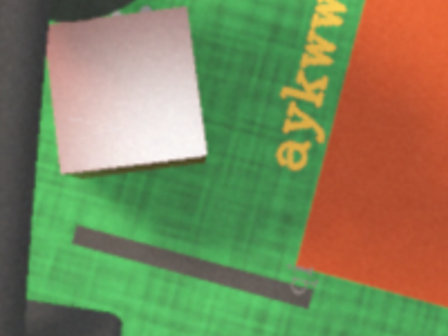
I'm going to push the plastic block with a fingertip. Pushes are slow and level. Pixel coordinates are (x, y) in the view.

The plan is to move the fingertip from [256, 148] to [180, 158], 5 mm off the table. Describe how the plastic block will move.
It slides, and turns clockwise by about 25° (seen from above).
